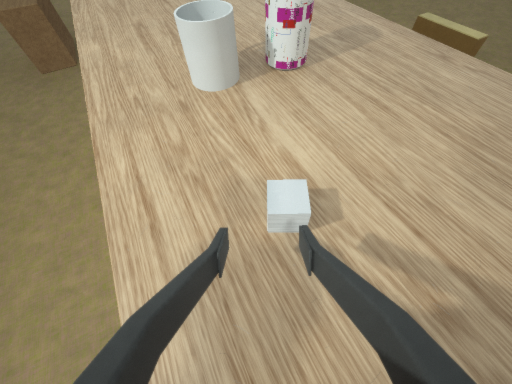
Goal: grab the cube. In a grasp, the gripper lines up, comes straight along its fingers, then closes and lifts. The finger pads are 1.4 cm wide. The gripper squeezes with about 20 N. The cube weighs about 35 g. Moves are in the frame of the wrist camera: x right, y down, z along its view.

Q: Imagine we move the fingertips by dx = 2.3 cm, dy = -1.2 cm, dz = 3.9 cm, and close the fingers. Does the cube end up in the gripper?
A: Yes.

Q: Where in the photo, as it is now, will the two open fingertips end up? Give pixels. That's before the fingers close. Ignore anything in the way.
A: (262, 213) and (318, 211)

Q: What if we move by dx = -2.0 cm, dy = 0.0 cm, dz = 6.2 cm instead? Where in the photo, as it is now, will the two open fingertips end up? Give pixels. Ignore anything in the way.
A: (214, 224) and (263, 223)

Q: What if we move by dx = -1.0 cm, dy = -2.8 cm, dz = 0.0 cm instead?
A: (213, 194) and (283, 192)

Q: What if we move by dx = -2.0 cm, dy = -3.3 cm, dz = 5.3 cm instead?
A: (212, 187) and (264, 185)

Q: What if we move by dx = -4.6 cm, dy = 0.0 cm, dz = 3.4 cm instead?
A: (175, 229) and (232, 227)

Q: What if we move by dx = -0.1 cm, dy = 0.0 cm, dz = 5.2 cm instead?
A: (234, 225) and (286, 224)

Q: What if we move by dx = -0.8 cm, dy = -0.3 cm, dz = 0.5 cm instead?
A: (217, 231) and (284, 229)

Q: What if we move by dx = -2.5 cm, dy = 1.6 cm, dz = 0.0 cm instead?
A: (190, 261) and (259, 260)

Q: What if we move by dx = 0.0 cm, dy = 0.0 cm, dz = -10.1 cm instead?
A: (173, 329) and (386, 325)
